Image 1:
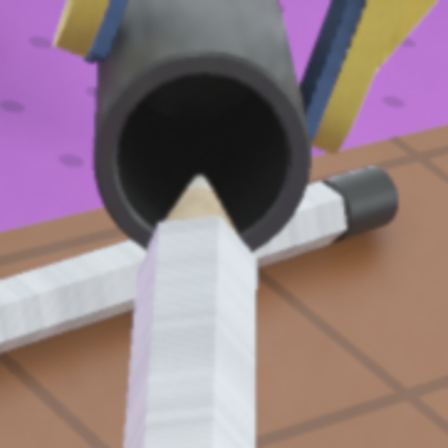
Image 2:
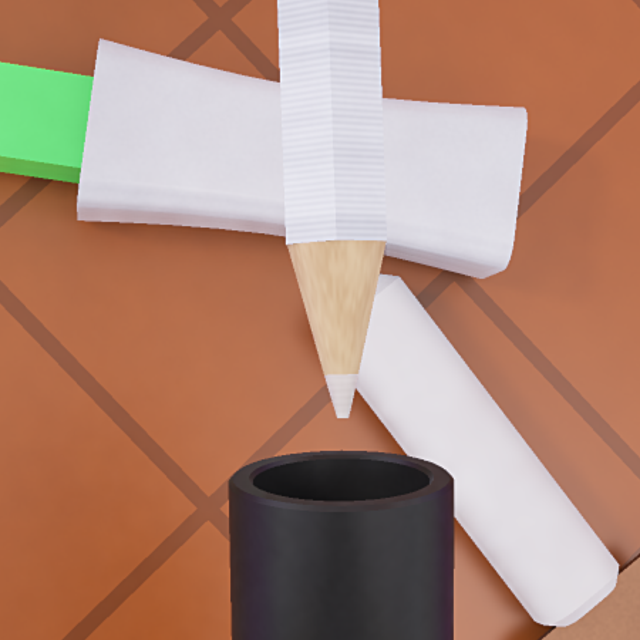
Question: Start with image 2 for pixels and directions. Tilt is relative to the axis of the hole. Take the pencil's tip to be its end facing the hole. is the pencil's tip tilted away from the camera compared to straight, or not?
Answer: no
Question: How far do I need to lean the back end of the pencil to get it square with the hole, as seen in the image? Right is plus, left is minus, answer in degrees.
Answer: 2°
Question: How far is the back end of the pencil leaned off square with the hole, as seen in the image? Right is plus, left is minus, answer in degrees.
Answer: -2°
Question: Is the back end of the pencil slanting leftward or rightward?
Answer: It slants leftward.
